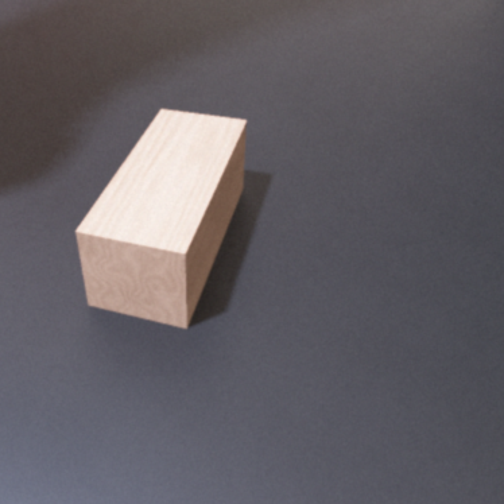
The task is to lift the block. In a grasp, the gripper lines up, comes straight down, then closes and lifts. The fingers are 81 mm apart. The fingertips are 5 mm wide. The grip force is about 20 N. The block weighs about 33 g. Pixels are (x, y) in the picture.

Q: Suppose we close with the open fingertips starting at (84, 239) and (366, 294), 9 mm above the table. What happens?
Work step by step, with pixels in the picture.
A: Way in: clear.
The fingers overlap it by 18 mm from their tips.
Width at the pads: 31 mm
Once gripped, the pads press on it about 15° from head-on.
Weight: about 33 g
Center of mass: (172, 206), 17 mm horizontally from the middle of where it's gripped
The pads can hold that.
Answer: It's held firmly, and lifts cleanly.
